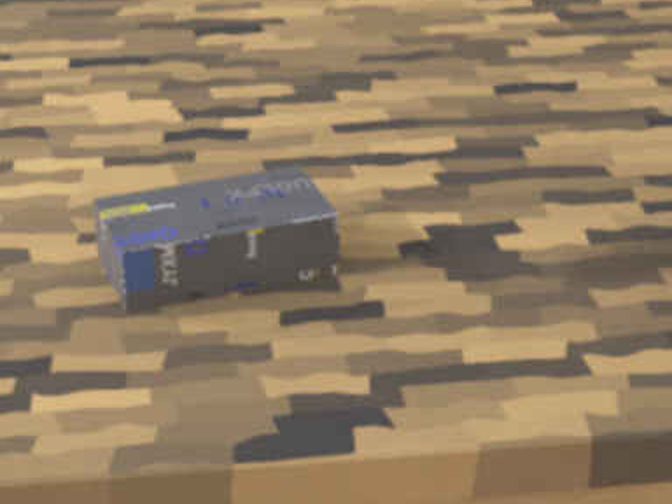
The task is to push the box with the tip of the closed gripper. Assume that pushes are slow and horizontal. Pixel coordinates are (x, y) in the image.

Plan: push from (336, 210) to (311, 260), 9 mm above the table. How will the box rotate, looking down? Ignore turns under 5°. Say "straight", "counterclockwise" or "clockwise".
clockwise
